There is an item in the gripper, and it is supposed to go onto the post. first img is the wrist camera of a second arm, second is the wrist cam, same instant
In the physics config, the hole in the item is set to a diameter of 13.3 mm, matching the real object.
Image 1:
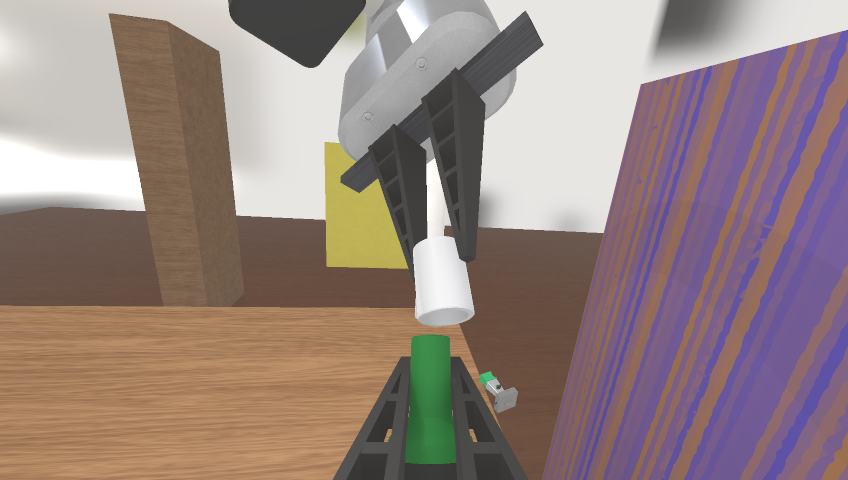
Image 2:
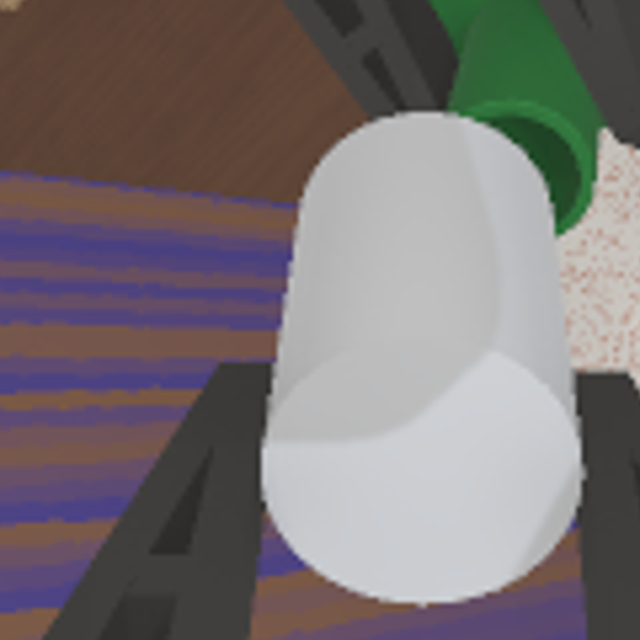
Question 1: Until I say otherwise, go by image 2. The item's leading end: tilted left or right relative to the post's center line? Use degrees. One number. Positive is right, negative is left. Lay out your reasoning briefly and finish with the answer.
Leading end at (426, 223)
20 mm back along its center line: (422, 428)
If it were straight, that would be at (372, 421)
The difference has a component of 50.5 px right
At about 18.38 px/mm, that's 50.5 / 18.38 = 2.7 mm
Its rear end leans asin(2.7 / 20) = 8° that way, so its leading end points left
So: -8
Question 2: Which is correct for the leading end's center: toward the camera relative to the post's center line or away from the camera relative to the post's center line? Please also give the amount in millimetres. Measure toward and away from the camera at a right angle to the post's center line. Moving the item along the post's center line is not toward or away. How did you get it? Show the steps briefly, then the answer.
Image 2: leading end at (426, 223), post at (513, 175)
Image 1: leading end at (446, 317), post at (430, 337)
Let g be the gap along the axis, d the offset away from image 2's camera, and s the offset to the right in image 2
s ≈ -5.0 mm
In image 2 it looks 4.2 mm out along the axis: 0.51 g + 0.86 d + 0.04 s = 4.2
In image 1 it looks 5.6 mm out along the axis: 0.99 g - 0.1 d - 0.12 s = 5.6
Solving: g = 5.3 mm, d = 2.0 mm
So: away, 2.0 mm
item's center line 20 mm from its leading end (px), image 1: (438, 258)
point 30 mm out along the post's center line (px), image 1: (430, 246)
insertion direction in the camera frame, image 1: [0.00, 0.89, -0.46]
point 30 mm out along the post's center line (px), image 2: (457, 476)
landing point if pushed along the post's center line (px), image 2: (437, 182)
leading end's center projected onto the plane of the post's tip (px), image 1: (446, 336)
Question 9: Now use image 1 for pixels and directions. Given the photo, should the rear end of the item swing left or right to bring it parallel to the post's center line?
right
